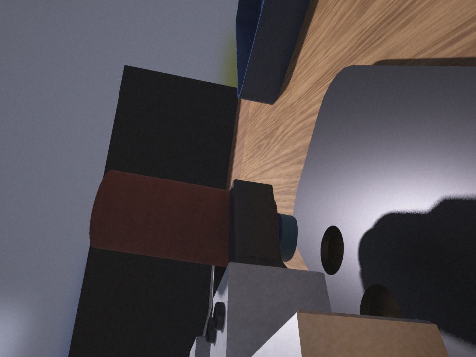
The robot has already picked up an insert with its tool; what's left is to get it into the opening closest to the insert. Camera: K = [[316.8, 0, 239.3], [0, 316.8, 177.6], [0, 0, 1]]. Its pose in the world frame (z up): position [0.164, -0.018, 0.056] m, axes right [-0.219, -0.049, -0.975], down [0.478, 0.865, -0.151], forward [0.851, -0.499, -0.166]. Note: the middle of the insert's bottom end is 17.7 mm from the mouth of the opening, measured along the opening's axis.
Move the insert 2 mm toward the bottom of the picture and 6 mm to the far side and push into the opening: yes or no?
No. Tilt the insert's rear end 2 degrees toward the bottom of the picture, pivoting on its tip. Then make that move, and guide it straight in.

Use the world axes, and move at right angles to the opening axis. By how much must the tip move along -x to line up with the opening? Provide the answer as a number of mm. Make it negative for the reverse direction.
-6

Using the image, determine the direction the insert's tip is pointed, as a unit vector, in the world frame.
[-0.01, 0.04, -1.00]

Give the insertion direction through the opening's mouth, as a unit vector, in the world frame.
[0.00, 0.00, -1.00]

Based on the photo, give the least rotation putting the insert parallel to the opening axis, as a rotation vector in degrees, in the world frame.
[-3, -1, 0]

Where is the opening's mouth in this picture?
(331, 249)

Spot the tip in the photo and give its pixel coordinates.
(290, 238)

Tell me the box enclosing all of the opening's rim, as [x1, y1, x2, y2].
[320, 225, 343, 275]

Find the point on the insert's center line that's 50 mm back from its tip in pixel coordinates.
(135, 213)

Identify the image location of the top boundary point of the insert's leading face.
(292, 217)

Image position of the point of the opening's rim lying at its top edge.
(332, 225)

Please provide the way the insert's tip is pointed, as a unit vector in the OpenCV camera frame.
[0.97, 0.18, 0.13]

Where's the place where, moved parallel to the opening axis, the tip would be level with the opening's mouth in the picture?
(339, 244)

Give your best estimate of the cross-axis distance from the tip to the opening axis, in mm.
6 mm
